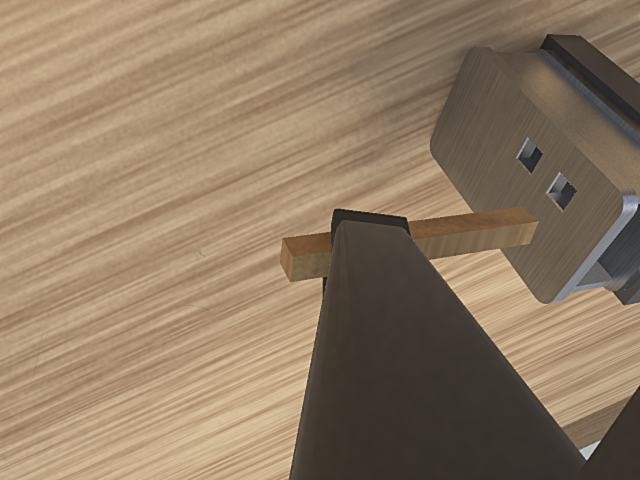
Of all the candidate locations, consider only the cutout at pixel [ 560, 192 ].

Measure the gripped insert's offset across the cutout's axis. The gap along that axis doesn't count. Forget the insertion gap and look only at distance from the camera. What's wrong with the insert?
Too close to the camera.

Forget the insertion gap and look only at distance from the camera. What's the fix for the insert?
Move it away from the camera.

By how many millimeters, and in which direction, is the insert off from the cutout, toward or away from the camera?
8 mm toward the camera

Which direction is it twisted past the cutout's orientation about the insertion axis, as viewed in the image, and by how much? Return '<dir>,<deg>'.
counterclockwise,10.3

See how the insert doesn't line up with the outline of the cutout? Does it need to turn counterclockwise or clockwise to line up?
clockwise

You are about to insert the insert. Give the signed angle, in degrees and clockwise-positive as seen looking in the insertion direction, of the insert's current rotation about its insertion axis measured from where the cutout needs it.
-10.3°

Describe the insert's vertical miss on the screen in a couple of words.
Too far down

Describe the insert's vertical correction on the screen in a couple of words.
Move it up

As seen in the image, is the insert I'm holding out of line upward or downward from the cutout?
downward
